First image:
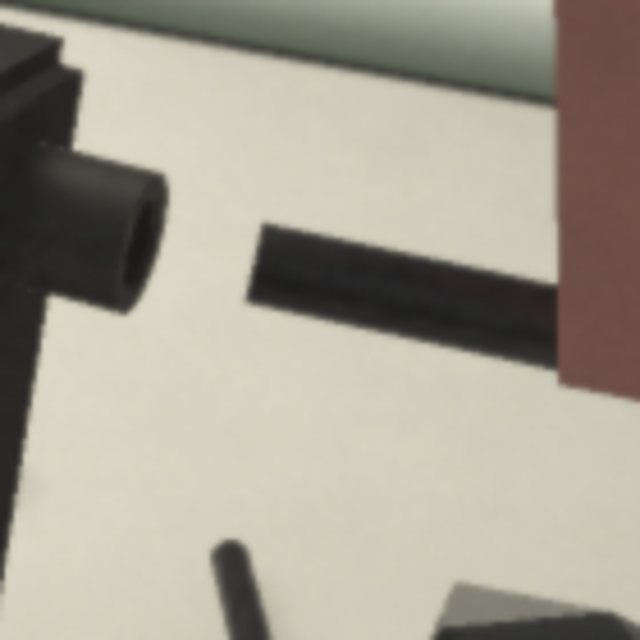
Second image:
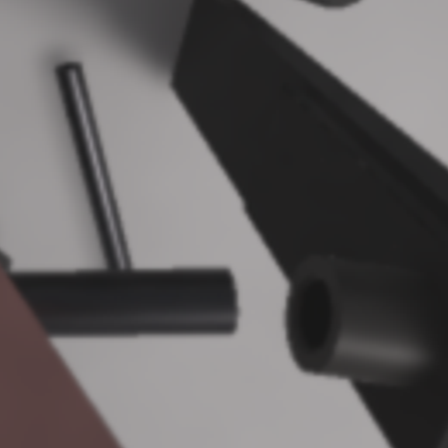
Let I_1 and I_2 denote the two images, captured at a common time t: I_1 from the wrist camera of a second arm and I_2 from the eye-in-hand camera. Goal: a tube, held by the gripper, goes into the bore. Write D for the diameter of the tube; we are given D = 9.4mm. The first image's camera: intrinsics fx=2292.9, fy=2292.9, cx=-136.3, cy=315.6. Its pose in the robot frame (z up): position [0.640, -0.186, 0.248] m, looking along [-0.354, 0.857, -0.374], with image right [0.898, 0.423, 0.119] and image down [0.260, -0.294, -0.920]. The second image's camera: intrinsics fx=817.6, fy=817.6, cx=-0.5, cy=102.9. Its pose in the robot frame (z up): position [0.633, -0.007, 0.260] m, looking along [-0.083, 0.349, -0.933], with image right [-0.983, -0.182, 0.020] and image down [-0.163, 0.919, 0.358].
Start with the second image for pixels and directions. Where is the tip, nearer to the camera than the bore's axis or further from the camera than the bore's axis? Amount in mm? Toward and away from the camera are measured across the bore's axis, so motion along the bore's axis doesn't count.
2 mm nearer
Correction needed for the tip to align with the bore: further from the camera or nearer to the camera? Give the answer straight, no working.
Further
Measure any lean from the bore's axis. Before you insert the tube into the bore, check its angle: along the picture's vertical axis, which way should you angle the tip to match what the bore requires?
Down
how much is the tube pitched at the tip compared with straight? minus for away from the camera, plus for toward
+8°
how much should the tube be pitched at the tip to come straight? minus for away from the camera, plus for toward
-8°
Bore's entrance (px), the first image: (142, 244)
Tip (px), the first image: (253, 262)
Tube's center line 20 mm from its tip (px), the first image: (433, 301)
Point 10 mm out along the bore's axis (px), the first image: (226, 266)
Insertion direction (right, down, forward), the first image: [-0.90, -0.26, 0.35]
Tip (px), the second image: (229, 300)
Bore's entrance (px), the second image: (311, 313)
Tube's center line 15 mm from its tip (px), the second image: (122, 302)
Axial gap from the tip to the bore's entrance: 13 mm
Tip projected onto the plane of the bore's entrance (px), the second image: (318, 313)
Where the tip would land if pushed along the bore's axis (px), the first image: (141, 233)
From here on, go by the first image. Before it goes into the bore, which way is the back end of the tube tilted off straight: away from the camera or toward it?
The back end is tilted 12° away from the camera.
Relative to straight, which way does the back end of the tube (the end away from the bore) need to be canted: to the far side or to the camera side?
Camera side
